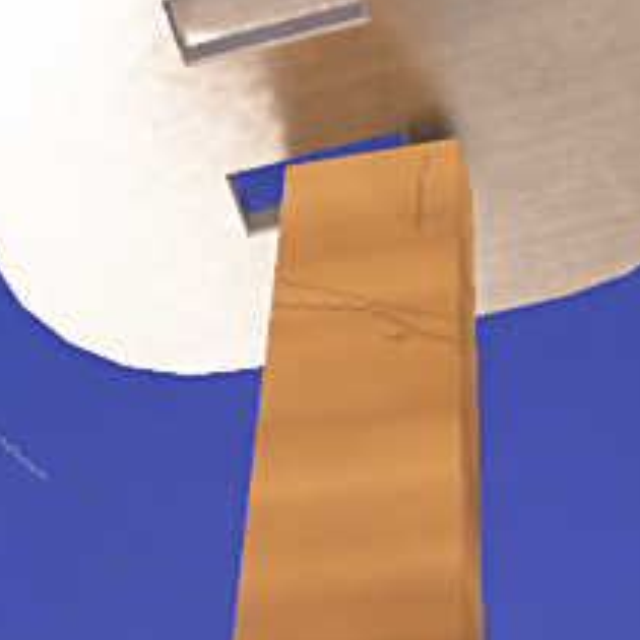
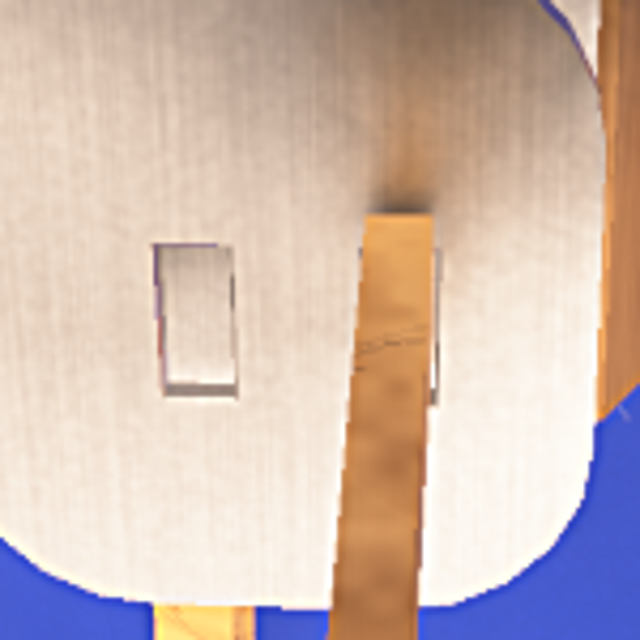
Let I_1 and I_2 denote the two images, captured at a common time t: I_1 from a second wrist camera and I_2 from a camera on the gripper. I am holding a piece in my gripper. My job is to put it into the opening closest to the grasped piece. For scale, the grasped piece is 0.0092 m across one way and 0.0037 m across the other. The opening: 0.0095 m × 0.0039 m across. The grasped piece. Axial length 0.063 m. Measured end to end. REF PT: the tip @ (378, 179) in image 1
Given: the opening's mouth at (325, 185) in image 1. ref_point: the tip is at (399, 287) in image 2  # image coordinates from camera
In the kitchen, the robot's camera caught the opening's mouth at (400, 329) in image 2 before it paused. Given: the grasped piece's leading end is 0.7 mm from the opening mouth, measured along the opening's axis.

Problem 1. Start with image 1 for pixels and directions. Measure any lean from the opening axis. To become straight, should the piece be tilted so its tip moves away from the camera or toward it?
It should be tilted so its tip moves away from the camera.
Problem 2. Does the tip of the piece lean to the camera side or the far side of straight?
It leans to the camera side, by 2°.
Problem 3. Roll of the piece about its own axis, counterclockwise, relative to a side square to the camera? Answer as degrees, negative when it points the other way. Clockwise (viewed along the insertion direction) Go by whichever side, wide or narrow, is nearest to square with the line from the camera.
16
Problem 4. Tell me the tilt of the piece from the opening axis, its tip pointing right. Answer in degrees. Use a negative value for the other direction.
6
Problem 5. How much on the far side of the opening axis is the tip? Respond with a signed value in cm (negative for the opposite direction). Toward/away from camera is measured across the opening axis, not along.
-0.05
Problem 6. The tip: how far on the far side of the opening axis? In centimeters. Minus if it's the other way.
-0.05
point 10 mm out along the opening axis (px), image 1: (336, 307)
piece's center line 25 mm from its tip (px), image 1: (362, 555)
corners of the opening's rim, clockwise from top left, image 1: (229, 177), (401, 134), (420, 193), (250, 234)
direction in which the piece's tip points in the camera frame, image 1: [0.13, -0.47, 0.87]
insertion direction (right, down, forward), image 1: [0.02, -0.44, 0.90]
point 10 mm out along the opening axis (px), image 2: (391, 418)
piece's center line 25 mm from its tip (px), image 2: (379, 579)
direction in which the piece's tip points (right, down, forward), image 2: [0.02, -0.66, 0.75]
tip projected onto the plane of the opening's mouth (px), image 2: (400, 281)
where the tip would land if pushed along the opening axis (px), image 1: (377, 172)
